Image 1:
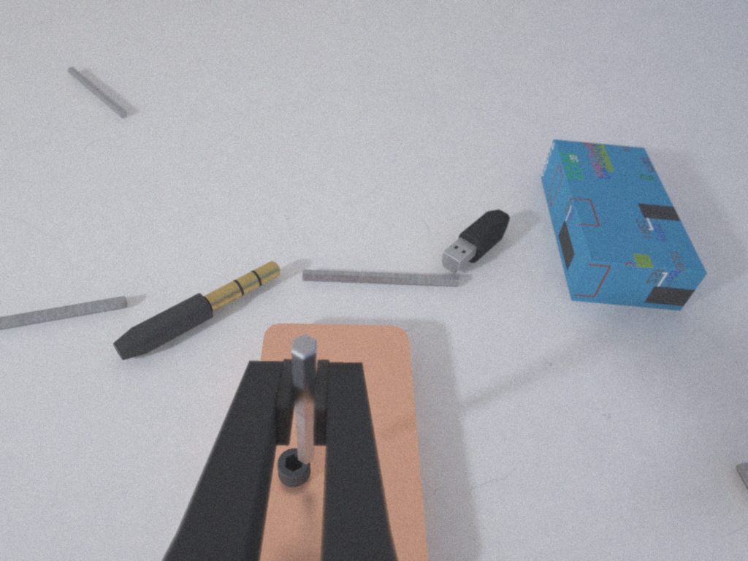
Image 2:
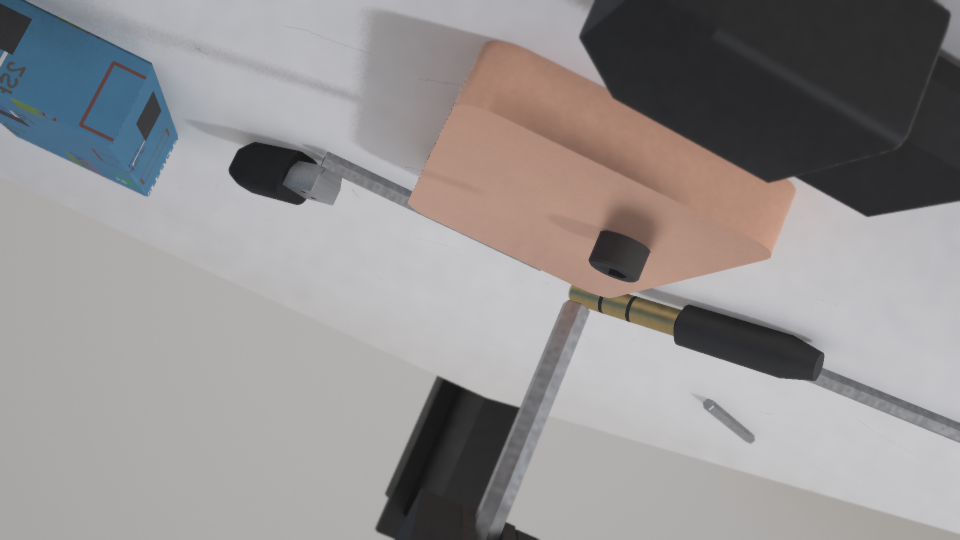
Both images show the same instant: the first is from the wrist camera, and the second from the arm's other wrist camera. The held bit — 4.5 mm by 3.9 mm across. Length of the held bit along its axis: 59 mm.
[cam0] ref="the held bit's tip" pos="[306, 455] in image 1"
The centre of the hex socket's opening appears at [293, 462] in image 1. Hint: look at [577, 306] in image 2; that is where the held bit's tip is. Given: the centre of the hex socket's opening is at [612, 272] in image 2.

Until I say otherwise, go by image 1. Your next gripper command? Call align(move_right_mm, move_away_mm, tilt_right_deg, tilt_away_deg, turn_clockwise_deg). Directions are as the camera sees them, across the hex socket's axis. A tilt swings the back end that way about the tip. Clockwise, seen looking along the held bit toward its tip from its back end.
align(-3.3, 2.3, 0, 10, 0)
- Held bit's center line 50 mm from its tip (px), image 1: [304, 369]
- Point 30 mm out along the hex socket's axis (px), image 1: [288, 400]
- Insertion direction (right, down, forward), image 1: [-0.07, 0.69, 0.72]
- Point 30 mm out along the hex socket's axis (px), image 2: [538, 448]
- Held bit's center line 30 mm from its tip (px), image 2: [503, 486]
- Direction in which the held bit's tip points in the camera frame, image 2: [0.39, -0.86, 0.32]
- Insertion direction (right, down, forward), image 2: [0.40, -0.90, 0.16]
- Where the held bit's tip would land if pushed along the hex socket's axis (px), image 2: [595, 261]
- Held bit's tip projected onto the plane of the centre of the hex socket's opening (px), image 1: [306, 469]

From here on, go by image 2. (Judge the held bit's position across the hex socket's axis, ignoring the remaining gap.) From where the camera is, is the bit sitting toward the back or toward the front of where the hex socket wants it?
front
